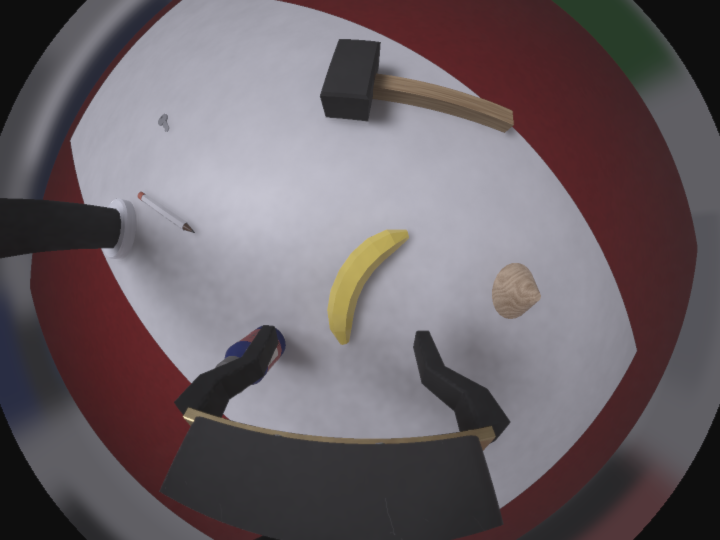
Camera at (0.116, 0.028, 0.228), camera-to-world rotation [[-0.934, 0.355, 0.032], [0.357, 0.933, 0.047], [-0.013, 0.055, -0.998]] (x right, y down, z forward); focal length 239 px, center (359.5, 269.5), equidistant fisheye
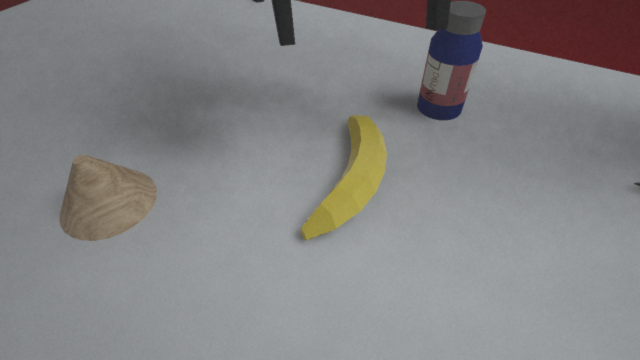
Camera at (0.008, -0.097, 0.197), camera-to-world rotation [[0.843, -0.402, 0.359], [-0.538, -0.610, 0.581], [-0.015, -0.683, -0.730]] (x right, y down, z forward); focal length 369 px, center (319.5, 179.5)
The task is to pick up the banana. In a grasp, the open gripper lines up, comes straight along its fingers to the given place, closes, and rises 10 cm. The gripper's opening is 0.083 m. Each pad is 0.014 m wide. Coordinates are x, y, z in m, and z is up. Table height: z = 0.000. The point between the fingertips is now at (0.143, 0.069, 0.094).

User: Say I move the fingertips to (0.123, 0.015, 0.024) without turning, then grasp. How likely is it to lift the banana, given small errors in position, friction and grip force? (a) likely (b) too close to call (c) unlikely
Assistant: c

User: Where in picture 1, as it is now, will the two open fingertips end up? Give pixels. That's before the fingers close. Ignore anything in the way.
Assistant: (302, 245) and (398, 247)

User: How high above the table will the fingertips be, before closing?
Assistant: 0.024 m
